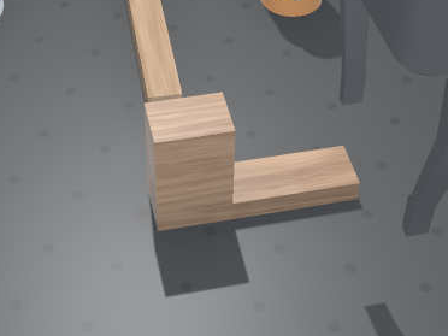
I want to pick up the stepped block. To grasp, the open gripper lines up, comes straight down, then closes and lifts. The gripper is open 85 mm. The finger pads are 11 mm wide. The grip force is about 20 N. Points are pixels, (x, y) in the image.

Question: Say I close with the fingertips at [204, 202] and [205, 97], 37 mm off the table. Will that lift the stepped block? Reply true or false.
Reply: true
